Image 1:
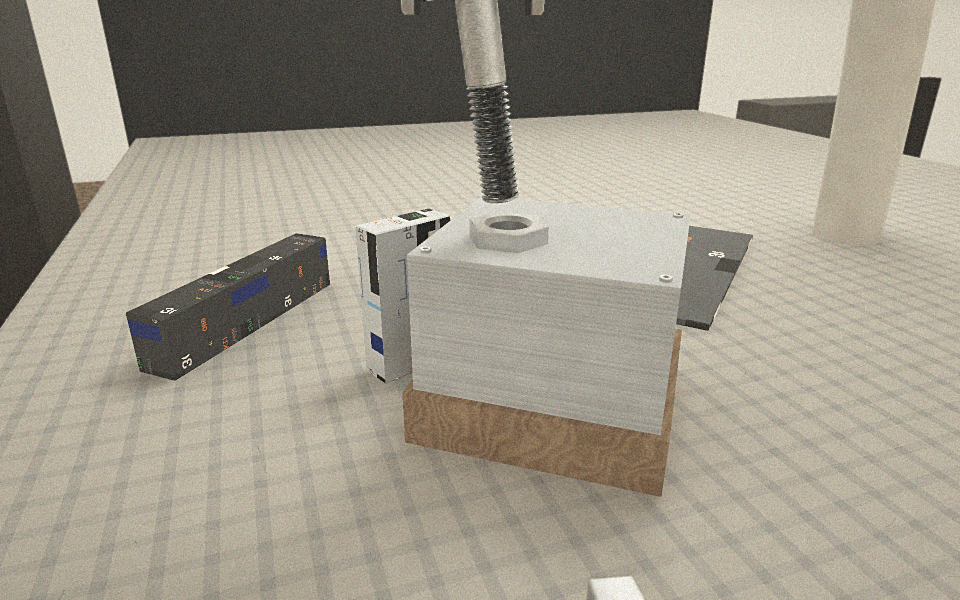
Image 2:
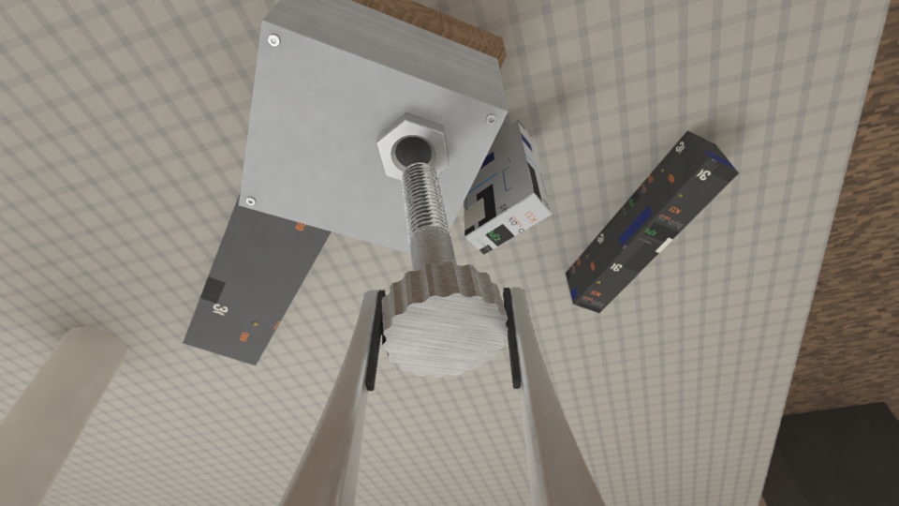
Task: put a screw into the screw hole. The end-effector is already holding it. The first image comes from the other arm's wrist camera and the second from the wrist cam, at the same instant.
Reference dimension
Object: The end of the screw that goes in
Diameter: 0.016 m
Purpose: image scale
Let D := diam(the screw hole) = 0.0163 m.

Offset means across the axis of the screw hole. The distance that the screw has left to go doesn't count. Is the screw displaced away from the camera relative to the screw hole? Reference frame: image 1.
Yes
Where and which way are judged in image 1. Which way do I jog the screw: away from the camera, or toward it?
toward
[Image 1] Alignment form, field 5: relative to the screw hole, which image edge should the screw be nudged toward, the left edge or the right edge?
Right edge
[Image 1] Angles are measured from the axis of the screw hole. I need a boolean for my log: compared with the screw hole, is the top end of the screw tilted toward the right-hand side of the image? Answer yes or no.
no
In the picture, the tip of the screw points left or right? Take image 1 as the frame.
right
